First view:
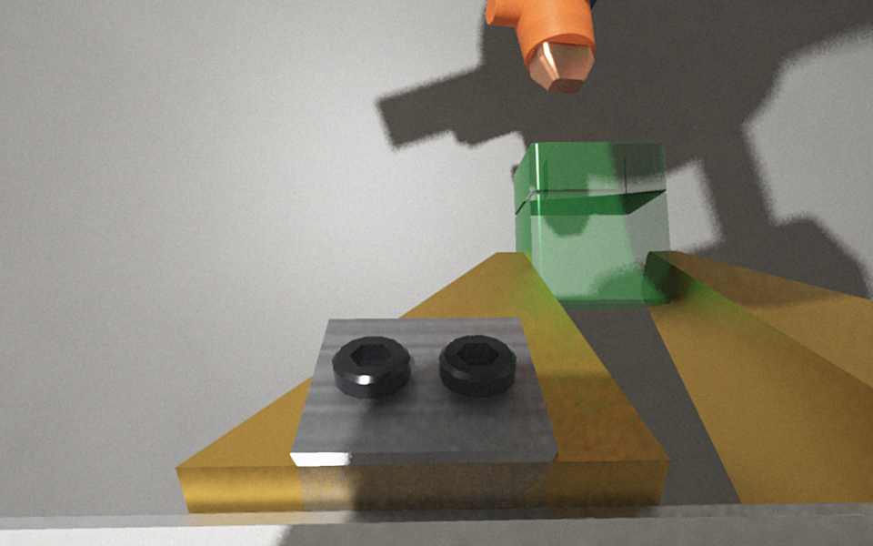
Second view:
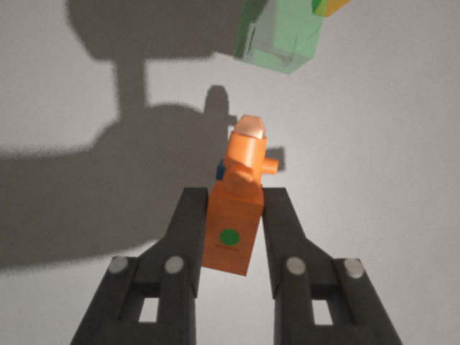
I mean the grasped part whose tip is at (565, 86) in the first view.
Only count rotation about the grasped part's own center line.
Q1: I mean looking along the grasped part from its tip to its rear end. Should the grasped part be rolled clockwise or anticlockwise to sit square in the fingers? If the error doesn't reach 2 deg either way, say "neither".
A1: anticlockwise
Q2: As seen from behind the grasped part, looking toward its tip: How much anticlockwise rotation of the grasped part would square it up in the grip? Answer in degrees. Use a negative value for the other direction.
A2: -6.1
